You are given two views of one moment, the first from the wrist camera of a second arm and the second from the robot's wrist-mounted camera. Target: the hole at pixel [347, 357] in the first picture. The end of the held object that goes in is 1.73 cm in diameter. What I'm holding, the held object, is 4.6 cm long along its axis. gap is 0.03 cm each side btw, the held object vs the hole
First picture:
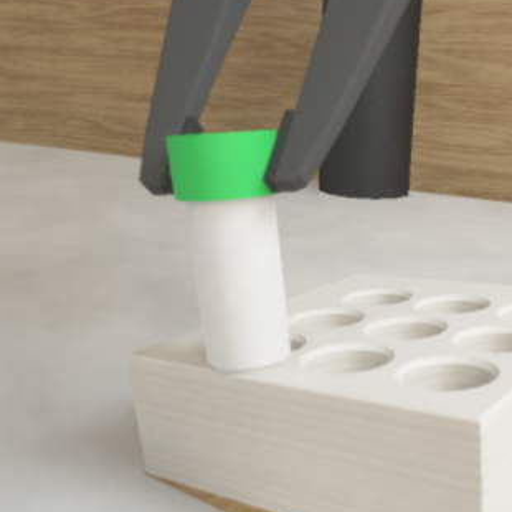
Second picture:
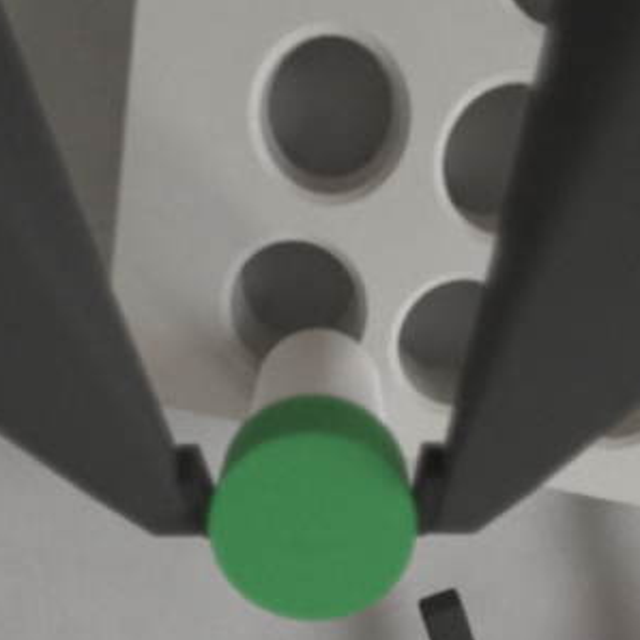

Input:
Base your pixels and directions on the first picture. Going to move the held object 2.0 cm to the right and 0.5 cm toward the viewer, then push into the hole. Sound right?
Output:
Yes. It's already straight, so go ahead.
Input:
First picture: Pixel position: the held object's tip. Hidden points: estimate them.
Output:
[250, 360]
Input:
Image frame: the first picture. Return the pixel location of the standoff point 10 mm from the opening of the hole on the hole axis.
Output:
[343, 311]
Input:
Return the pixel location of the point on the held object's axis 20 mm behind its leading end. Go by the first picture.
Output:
[238, 267]
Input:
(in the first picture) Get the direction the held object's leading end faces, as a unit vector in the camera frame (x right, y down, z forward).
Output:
[0.06, 0.95, 0.30]
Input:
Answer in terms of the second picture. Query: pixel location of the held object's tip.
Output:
[318, 388]
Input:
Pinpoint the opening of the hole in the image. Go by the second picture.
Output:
[461, 347]
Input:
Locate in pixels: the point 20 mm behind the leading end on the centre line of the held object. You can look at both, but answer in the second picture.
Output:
[316, 438]
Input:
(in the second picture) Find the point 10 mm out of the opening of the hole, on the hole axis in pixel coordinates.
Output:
[470, 368]
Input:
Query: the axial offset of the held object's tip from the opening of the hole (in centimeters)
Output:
0.0 cm
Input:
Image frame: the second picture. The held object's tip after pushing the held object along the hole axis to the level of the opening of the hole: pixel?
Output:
[319, 388]
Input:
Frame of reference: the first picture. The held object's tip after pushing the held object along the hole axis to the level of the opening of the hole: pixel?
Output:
[250, 360]
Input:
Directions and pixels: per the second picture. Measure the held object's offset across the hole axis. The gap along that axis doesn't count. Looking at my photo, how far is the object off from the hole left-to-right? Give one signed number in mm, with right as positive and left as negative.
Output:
-21 mm
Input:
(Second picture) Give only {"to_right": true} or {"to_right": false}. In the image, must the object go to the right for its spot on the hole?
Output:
{"to_right": true}
